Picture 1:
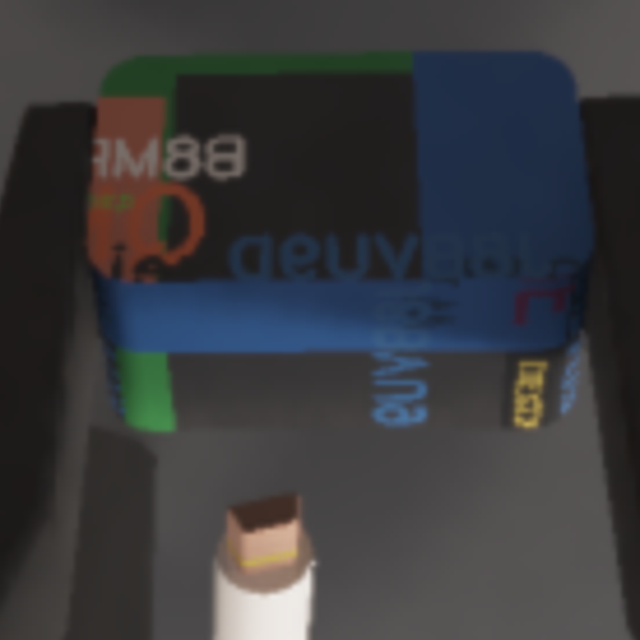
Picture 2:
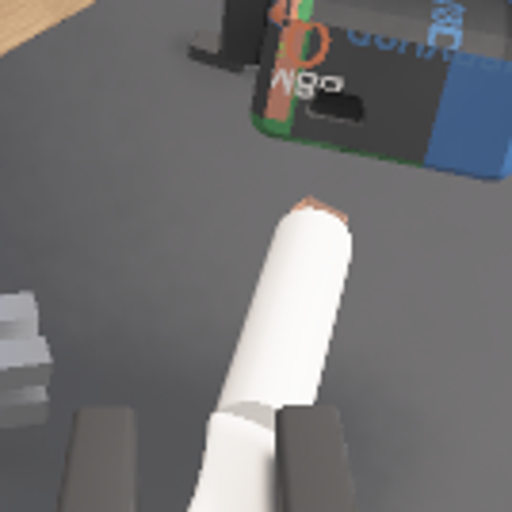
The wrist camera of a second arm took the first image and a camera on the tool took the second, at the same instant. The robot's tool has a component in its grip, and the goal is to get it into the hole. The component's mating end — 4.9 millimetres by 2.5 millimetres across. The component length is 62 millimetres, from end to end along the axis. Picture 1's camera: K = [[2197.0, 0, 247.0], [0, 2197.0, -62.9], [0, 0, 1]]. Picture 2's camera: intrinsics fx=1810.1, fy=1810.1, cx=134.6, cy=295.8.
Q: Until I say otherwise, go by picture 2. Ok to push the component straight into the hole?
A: Not yet. Swing the component's rear end 3° right and 4° away from the camera, pivoting on its tip. Turn it 16° counterclockwise, as seen from its rear end. Shift the component 1.6 mm away from the camera. Then push it straight in.
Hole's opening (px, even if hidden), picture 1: (255, 301)
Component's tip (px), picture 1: (266, 513)
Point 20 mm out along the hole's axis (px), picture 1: (266, 473)
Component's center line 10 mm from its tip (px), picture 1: (262, 594)
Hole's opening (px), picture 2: (337, 106)
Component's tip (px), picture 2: (320, 215)
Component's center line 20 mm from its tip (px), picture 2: (285, 335)
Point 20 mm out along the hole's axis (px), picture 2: (319, 216)
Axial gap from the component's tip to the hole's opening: 22.4 mm
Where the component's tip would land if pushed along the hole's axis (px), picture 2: (340, 91)
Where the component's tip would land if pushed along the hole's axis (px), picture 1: (254, 323)
